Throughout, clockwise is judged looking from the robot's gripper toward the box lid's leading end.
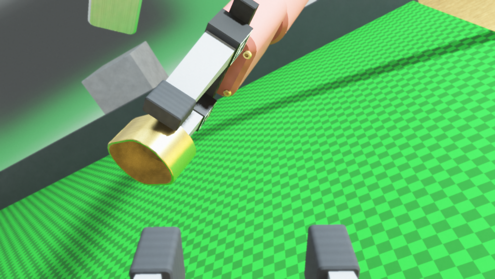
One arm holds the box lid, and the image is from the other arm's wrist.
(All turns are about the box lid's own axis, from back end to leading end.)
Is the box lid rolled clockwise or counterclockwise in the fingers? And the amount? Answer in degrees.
32 deg counterclockwise
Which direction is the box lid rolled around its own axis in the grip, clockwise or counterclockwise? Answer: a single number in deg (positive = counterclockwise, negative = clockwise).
32
